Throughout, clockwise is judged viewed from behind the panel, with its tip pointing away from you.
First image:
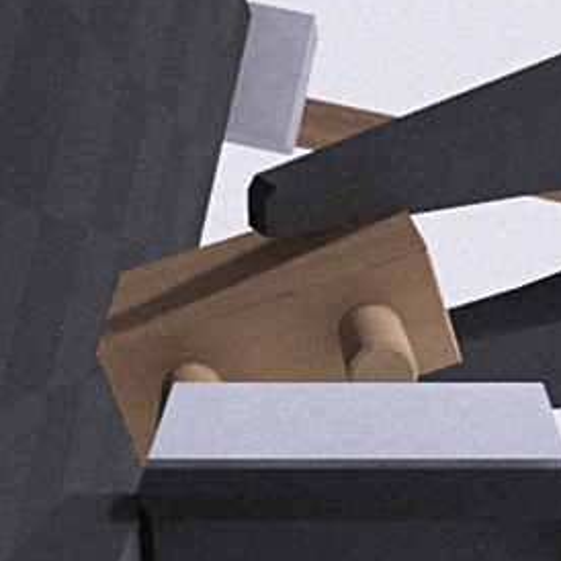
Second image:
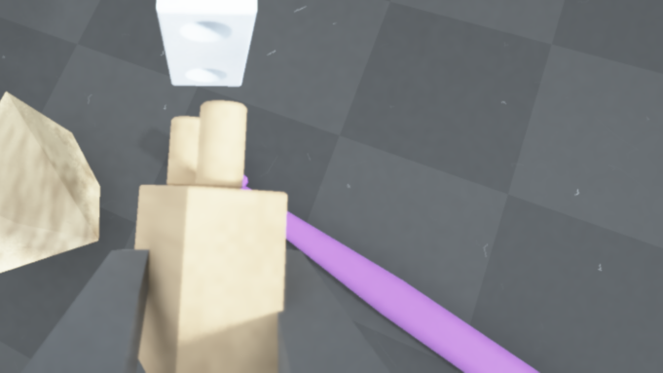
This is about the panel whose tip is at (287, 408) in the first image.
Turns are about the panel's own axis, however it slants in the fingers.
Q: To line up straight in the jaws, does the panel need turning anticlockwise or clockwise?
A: Anticlockwise
